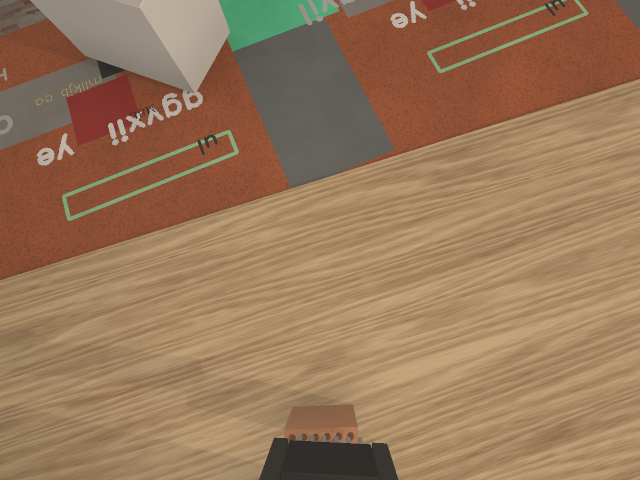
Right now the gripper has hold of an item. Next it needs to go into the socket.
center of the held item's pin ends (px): (329, 444)
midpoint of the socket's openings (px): (321, 443)
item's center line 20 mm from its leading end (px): (329, 472)
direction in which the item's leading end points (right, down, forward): [0.04, 0.21, 0.98]
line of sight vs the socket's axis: 23°
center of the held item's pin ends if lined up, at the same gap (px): (321, 447)
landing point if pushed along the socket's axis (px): (330, 441)
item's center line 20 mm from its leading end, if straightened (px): (329, 471)
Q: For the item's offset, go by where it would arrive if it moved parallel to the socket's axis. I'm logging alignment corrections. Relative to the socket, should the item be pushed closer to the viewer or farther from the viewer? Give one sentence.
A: It should be pushed farther from the viewer.
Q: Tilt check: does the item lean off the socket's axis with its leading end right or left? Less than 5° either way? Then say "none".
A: none
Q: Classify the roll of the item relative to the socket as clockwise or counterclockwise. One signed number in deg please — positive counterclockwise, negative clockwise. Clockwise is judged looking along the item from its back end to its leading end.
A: -4
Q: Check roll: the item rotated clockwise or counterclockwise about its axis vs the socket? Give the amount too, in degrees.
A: clockwise, 4°
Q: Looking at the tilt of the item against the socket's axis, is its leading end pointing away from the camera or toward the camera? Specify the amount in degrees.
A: toward, 1°
